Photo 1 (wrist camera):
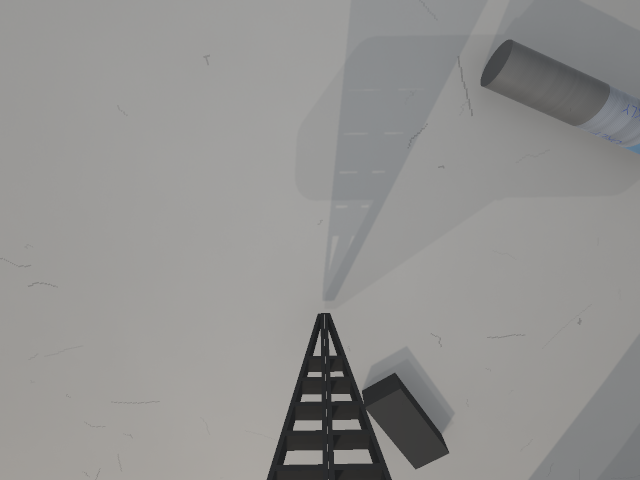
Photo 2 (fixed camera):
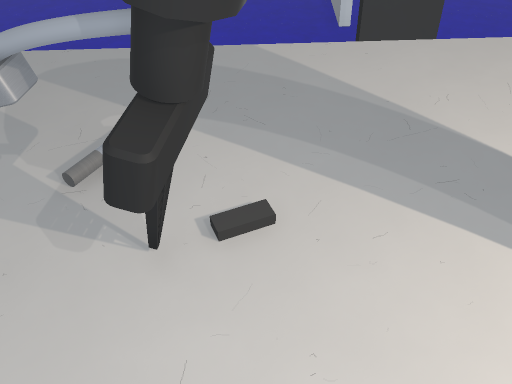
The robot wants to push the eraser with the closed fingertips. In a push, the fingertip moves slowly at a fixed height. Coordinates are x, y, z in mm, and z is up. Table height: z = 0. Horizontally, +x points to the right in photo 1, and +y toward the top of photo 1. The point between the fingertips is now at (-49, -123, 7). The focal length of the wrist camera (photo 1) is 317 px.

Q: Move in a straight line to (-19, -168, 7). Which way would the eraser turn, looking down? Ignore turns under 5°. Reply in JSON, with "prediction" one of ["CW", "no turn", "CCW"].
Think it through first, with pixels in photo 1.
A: The push goes from (324, 319) to (382, 396).
In photo 1, it goes mostly down.
The center of mass is at (405, 421).
The push's line passes through the center of mass.
Pushing down, through the center of mass, slides it with almost no turn.
Answer: {"prediction": "no turn"}
